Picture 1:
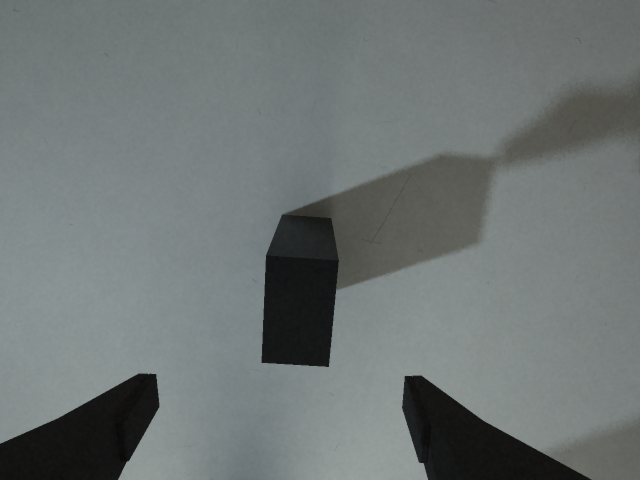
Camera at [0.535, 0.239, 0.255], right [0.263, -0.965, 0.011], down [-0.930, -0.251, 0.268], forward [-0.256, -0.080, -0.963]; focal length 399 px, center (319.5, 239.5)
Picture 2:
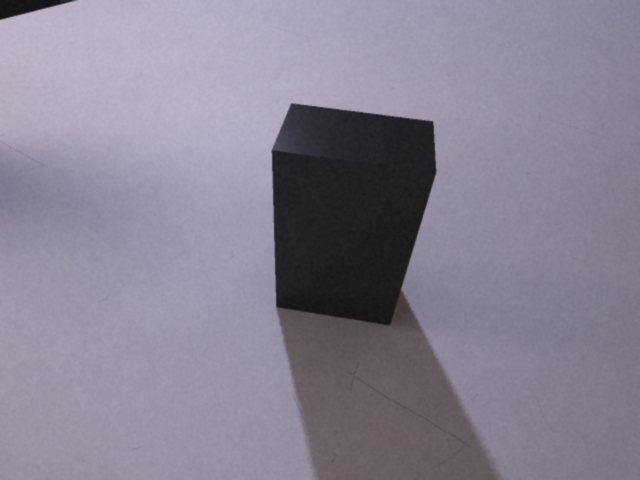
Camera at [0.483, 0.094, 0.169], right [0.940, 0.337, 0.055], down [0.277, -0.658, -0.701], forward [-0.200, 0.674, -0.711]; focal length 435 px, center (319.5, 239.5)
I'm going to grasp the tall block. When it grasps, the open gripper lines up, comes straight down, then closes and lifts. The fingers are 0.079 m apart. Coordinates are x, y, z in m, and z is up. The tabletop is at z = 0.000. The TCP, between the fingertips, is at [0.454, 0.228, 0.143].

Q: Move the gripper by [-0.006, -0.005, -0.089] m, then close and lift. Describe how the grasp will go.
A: It's held firmly, and lifts cleanly.

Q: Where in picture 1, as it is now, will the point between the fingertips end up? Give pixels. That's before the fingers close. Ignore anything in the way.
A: [302, 298]

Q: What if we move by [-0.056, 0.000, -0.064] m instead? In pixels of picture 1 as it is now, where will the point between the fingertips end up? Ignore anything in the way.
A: [265, 402]

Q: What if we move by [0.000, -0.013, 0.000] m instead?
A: [318, 399]

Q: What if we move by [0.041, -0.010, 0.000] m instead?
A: [346, 283]
